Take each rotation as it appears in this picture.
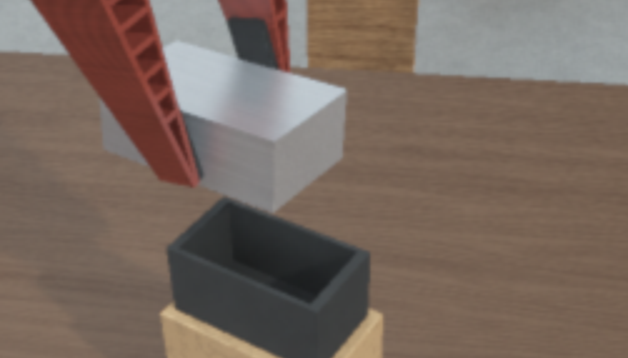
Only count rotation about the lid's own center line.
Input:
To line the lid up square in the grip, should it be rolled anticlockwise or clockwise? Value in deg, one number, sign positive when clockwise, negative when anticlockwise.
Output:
0
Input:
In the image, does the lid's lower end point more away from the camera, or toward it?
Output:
Away
